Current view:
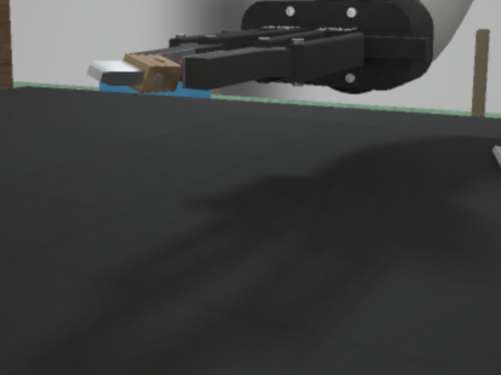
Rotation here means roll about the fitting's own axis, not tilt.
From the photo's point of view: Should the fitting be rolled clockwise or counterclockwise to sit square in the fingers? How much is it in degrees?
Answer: 18° counterclockwise
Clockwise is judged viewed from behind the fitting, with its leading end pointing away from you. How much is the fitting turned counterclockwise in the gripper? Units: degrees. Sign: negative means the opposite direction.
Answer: 18
